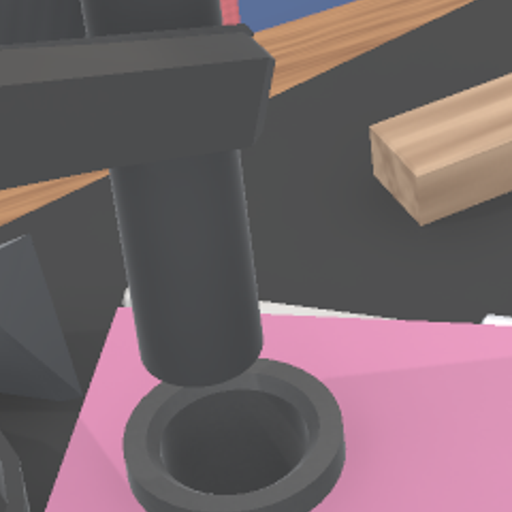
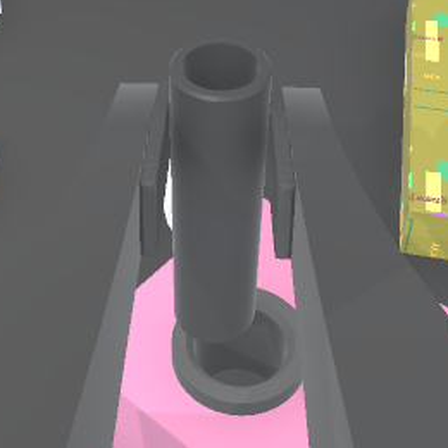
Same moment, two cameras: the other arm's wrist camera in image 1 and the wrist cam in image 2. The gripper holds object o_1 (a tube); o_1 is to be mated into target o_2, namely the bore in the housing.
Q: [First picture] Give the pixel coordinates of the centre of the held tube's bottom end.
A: [201, 344]
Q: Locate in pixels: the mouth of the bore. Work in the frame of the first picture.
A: [232, 431]
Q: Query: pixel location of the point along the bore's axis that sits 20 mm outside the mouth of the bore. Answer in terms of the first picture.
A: [214, 302]
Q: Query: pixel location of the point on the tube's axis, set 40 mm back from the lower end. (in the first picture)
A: [160, 65]
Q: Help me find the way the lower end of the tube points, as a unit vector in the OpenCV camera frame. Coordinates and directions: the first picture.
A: [0.09, 0.84, 0.54]
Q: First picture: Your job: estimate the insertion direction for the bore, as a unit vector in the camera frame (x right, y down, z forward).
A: [0.09, 0.84, 0.54]
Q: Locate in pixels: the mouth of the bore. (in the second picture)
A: [240, 340]
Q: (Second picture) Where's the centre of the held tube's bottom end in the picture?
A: [214, 308]
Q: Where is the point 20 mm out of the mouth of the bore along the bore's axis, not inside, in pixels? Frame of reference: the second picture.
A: [244, 272]
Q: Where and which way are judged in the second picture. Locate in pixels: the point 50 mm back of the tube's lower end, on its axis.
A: [219, 95]
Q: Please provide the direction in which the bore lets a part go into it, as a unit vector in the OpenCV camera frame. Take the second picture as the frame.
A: [-0.02, 0.77, 0.64]
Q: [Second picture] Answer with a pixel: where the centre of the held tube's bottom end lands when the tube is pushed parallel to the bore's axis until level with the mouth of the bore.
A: [213, 341]
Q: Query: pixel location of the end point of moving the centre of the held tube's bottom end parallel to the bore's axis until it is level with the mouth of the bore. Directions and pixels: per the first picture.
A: [210, 408]
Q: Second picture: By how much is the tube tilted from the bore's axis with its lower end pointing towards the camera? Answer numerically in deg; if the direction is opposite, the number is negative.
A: 0.0
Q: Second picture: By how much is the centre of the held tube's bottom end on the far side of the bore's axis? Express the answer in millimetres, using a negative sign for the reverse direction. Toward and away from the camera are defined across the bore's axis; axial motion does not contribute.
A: -0.4
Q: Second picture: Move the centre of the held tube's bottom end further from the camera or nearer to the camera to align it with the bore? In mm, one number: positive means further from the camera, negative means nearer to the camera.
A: 0.4
